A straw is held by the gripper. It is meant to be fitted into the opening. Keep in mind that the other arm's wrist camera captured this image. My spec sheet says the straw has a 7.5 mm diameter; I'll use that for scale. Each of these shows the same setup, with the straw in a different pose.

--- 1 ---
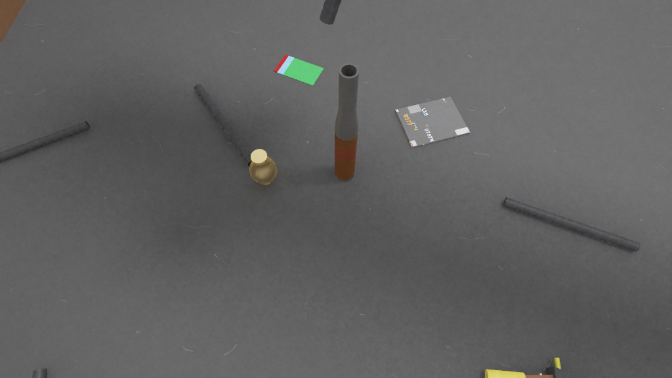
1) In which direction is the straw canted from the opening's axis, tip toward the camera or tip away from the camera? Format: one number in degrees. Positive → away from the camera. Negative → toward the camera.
-11.1

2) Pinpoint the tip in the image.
(326, 20)

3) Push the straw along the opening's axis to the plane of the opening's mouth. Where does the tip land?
(327, 63)

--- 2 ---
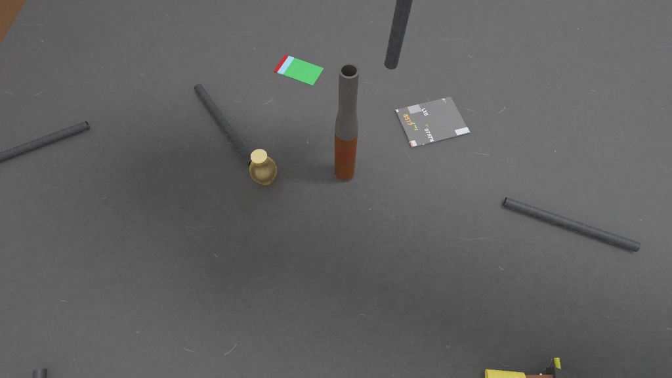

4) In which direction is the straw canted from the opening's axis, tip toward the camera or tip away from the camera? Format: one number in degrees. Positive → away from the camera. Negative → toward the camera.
+2.0

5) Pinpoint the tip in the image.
(390, 64)

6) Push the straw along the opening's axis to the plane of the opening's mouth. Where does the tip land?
(390, 64)

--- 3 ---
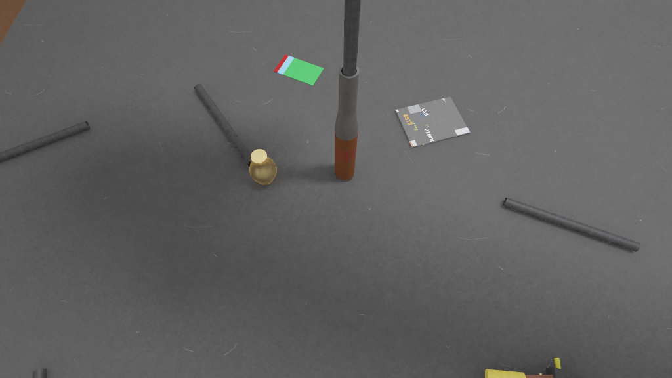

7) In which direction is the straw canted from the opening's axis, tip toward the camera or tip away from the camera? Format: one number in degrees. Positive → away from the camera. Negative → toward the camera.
+0.1

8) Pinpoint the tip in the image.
(349, 71)

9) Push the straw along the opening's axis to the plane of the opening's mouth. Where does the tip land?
(349, 71)

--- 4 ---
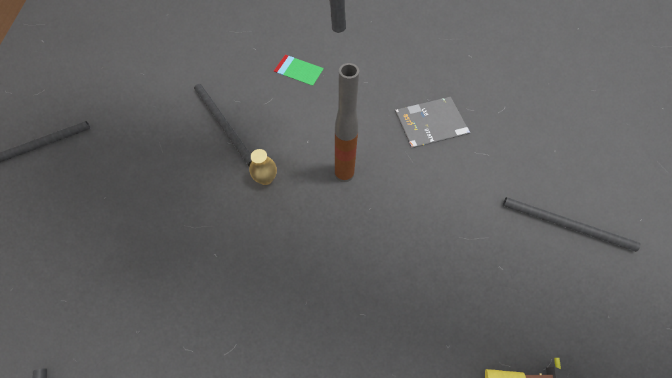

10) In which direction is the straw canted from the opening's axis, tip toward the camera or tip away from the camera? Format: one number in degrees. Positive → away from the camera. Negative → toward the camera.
+0.7

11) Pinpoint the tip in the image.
(338, 27)

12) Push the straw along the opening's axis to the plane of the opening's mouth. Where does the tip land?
(338, 55)

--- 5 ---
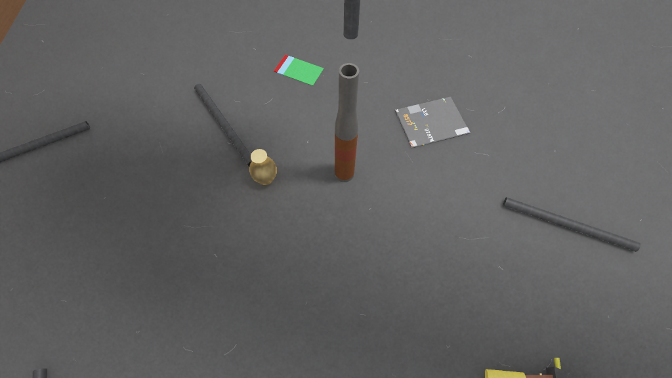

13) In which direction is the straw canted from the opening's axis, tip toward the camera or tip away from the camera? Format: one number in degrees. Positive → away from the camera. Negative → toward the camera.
0.0

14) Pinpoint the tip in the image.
(350, 34)

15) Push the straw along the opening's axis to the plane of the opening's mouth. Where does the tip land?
(349, 70)
